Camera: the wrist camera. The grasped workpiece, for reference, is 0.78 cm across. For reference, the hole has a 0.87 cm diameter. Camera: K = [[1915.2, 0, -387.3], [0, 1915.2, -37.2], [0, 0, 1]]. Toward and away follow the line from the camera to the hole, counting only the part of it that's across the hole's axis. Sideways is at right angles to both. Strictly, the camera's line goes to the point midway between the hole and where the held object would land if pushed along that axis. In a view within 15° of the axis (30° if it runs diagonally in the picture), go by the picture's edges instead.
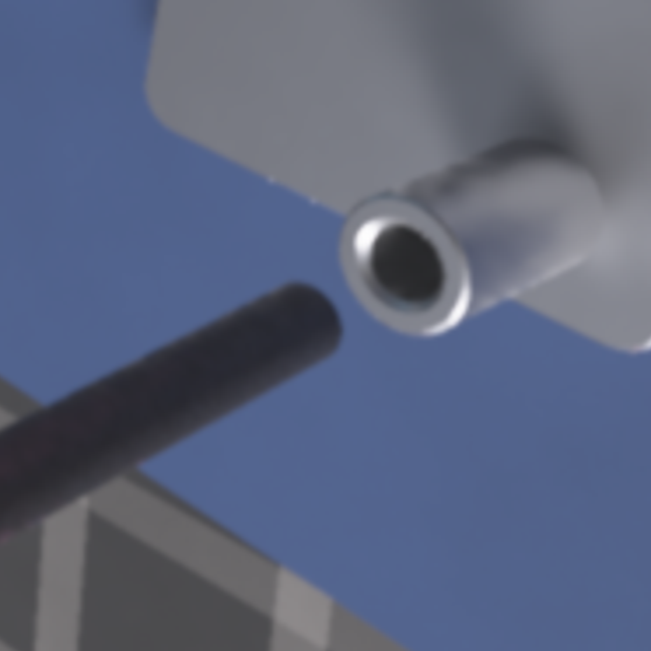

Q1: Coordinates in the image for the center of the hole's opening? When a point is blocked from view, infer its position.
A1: [399, 265]
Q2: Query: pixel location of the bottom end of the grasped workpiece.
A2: [304, 321]
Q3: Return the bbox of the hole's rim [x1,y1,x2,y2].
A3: [363, 225, 437, 305]
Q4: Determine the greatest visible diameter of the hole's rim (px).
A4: 87 px
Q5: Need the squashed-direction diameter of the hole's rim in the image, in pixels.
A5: 66 px
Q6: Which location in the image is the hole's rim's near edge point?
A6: [430, 251]
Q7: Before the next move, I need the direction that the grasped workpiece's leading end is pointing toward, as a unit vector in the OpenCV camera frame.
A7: [0.77, -0.18, 0.61]
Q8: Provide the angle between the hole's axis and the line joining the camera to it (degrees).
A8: 38 degrees
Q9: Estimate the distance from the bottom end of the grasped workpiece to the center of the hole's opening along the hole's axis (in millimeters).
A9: 24.9 mm
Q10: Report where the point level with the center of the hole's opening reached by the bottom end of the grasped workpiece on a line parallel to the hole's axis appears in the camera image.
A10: [454, 252]
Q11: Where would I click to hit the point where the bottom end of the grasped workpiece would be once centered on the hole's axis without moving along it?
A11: [250, 332]
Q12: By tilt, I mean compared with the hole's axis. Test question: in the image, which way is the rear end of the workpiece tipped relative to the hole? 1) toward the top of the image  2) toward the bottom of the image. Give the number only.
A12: 2
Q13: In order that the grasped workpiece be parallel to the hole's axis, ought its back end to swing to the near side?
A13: No
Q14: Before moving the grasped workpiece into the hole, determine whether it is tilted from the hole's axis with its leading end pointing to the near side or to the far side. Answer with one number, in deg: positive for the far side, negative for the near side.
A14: +4
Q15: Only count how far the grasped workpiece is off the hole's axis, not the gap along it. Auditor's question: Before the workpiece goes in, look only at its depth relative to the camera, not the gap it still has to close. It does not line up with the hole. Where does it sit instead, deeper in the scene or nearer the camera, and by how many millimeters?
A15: Nearer the camera, 6.8 mm
